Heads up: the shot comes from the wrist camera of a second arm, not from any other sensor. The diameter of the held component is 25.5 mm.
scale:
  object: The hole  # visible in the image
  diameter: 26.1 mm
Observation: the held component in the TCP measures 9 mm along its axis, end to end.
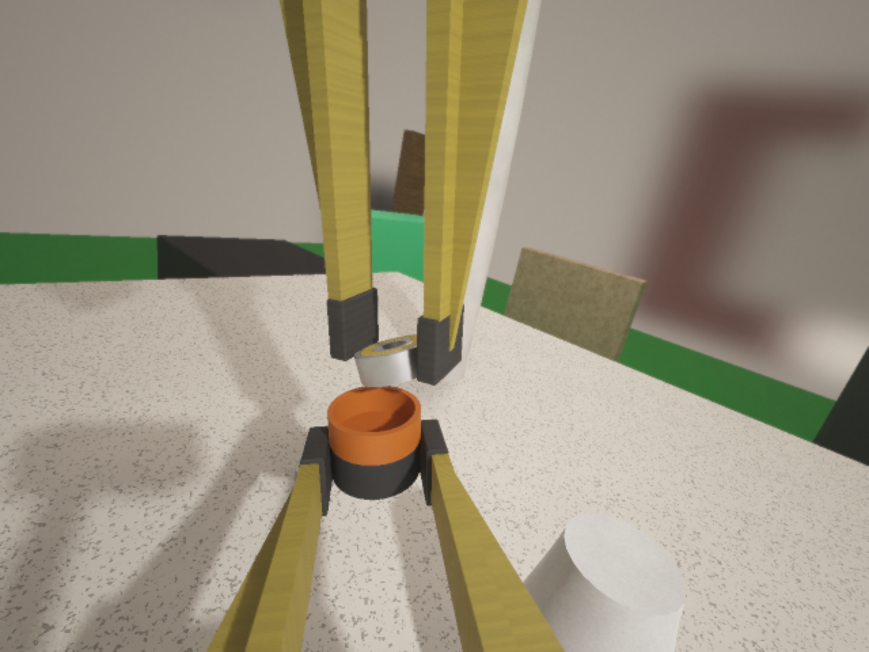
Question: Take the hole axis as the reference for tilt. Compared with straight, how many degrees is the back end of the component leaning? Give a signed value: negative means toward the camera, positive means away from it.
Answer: +13°
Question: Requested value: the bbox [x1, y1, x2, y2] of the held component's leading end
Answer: [361, 359, 436, 387]
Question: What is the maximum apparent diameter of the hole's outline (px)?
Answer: 82
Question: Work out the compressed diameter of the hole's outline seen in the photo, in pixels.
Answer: 44
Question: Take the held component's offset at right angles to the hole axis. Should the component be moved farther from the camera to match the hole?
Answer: No
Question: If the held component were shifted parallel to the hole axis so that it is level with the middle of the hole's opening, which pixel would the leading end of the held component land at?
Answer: (399, 396)
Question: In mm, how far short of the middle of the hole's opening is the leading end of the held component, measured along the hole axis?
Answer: 9 mm
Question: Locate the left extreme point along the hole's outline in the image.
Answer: (333, 409)
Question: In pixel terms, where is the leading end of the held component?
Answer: (398, 372)
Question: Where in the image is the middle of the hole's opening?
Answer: (374, 407)
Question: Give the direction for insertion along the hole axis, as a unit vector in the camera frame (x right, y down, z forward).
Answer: [-0.03, 0.93, 0.36]
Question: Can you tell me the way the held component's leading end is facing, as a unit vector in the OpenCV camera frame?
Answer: [0.22, 0.96, 0.17]
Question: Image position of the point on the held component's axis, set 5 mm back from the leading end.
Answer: (395, 358)
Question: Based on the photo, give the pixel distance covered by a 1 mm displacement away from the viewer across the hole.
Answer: 1.7
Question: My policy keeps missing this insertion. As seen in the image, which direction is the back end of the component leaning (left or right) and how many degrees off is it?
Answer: Left, 13 degrees
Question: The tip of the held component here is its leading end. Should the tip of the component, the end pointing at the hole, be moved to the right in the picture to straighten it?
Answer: No
